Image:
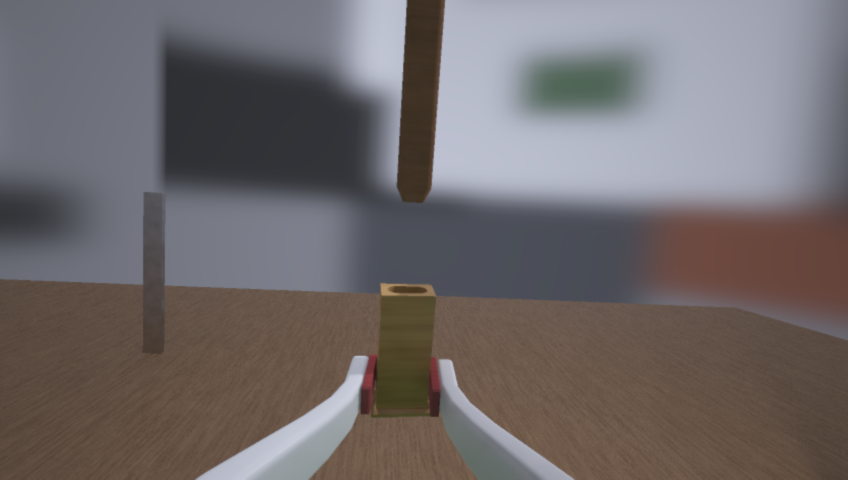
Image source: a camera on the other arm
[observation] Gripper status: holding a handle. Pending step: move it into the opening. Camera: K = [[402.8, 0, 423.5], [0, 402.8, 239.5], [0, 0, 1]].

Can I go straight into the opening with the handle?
Yes. It's lined up and straight, so push it straight in.
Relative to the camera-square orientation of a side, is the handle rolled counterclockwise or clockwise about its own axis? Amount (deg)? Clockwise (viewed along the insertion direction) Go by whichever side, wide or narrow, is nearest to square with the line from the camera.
Counterclockwise, 6 degrees
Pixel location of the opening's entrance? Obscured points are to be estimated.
[407, 289]
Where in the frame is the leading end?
[413, 201]
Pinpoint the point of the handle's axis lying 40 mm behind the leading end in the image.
[422, 48]
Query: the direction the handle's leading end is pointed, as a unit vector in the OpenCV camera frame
[-0.07, 0.97, 0.22]
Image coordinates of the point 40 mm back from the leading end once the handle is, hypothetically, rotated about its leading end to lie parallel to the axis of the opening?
[422, 48]
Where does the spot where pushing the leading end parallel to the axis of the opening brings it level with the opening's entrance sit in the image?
[407, 289]
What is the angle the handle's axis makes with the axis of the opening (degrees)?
0 degrees
